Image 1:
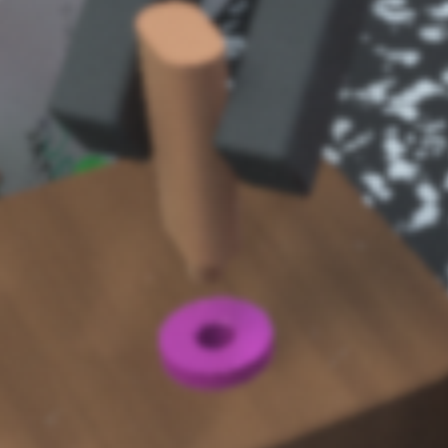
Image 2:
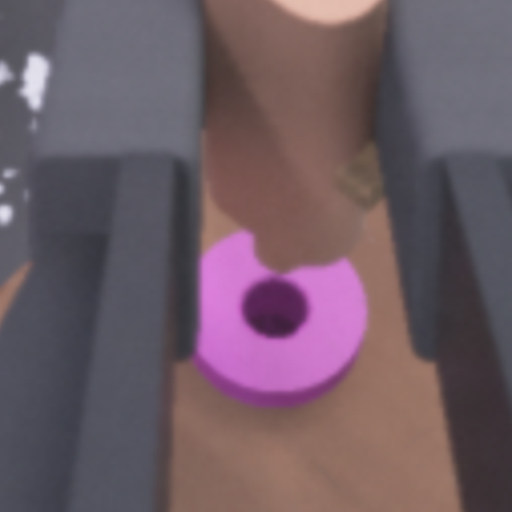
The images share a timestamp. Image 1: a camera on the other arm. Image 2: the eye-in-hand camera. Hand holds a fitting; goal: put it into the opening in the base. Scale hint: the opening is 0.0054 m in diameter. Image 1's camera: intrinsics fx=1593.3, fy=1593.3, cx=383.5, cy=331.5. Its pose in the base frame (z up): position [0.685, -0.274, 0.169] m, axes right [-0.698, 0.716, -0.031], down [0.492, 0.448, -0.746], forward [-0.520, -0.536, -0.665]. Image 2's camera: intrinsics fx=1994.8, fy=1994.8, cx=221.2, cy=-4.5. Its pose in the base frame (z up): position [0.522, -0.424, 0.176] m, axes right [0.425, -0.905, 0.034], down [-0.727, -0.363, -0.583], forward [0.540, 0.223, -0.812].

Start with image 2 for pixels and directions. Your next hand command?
Tilt the fitting's rear end 2 deg right, pivoting on its tip. Then push it straight in.
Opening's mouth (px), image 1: (215, 334)
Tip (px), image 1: (207, 272)
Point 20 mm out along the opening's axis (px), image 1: (198, 212)
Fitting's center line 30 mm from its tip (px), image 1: (185, 77)
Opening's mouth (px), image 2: (275, 307)
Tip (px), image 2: (283, 248)
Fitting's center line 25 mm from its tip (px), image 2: (290, 54)
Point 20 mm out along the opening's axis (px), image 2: (290, 180)
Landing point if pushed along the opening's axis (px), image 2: (275, 309)
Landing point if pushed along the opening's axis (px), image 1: (215, 333)
